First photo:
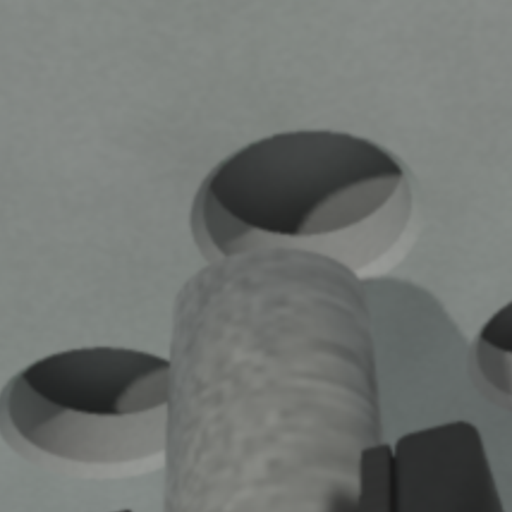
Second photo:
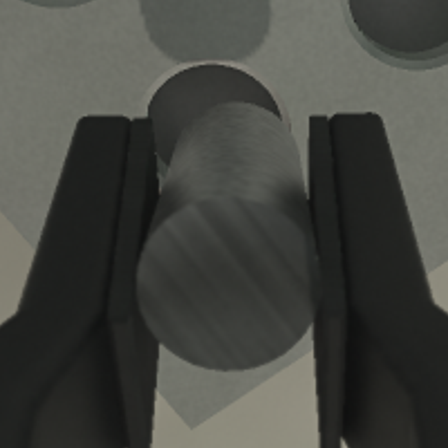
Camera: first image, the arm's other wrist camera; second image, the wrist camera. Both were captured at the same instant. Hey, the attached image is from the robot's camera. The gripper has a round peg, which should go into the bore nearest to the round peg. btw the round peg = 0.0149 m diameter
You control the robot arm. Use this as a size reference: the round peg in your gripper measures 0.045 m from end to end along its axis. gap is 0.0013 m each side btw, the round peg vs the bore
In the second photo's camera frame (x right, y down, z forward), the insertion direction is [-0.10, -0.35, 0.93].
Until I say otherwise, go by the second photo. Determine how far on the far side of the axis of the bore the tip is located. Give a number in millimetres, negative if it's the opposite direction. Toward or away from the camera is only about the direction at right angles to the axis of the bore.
+1
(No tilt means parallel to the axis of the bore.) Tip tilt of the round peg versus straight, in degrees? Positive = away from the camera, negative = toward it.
+4°
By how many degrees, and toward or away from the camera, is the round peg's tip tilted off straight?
4 degrees, away from the camera.
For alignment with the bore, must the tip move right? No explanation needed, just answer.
no
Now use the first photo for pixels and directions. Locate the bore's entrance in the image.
(308, 218)
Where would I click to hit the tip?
(271, 311)
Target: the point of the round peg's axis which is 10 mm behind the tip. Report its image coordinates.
(275, 433)
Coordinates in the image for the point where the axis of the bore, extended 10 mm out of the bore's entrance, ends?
(314, 314)
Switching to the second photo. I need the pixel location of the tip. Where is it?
(237, 164)
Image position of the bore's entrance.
(213, 134)
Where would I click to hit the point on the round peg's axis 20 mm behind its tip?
(234, 208)
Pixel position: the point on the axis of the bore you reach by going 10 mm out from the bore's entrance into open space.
(210, 157)
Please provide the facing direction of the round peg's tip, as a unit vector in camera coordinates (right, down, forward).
[-0.10, -0.29, 0.95]
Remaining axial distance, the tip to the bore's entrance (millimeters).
10 mm
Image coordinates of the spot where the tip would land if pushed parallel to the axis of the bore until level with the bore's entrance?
(238, 142)
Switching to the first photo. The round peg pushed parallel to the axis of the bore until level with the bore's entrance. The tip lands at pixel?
(269, 219)
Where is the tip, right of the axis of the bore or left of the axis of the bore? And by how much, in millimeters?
3 mm left
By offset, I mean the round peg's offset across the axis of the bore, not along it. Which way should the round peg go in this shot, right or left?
It should go right.
